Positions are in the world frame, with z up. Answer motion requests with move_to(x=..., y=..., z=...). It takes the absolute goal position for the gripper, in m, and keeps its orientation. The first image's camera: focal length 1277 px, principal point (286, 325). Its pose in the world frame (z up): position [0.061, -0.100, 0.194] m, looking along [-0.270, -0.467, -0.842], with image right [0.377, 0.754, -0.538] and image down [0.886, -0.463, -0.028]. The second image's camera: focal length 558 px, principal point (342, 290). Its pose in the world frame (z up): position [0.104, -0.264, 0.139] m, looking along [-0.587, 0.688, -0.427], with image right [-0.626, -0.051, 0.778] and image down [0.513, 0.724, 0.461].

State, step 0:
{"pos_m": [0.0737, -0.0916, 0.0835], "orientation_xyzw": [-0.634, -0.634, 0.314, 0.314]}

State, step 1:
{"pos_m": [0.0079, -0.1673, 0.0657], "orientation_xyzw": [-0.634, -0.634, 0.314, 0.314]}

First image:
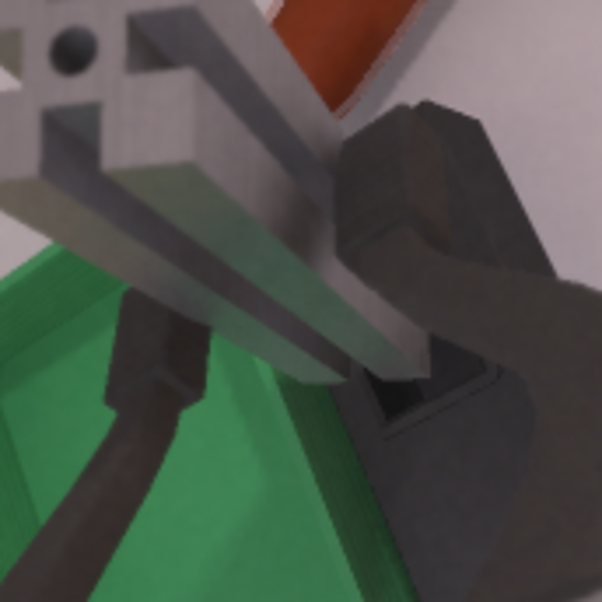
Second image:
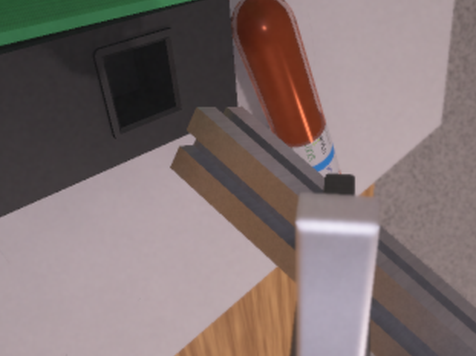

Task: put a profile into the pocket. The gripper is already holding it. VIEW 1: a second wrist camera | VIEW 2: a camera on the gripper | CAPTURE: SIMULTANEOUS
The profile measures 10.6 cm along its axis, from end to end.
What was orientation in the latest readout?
[-0.634, -0.634, 0.314, 0.314]
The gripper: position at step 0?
[0.0737, -0.0916, 0.0835]
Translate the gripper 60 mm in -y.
move_to(x=0.0079, y=-0.2273, z=0.0657)
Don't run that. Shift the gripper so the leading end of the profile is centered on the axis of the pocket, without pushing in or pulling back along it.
move_to(x=0.0080, y=-0.1743, z=0.0657)
